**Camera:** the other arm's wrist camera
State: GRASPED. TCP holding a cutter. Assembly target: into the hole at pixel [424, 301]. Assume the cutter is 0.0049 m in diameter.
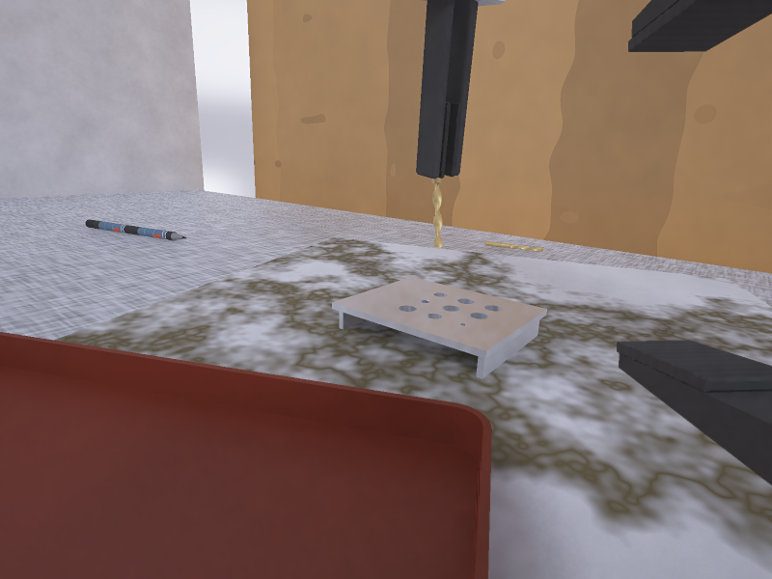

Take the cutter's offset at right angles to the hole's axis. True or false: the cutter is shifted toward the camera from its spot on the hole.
False
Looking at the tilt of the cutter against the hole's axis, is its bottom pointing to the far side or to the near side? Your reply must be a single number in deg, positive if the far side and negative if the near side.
2
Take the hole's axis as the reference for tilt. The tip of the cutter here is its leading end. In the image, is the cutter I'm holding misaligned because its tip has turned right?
Yes
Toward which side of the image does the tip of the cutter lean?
Right
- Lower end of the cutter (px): (438, 246)
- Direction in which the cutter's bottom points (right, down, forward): [0.06, 0.95, 0.32]
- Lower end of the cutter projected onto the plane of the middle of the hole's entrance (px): (434, 300)
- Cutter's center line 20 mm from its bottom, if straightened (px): (441, 208)
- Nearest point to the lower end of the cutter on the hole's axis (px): (428, 247)
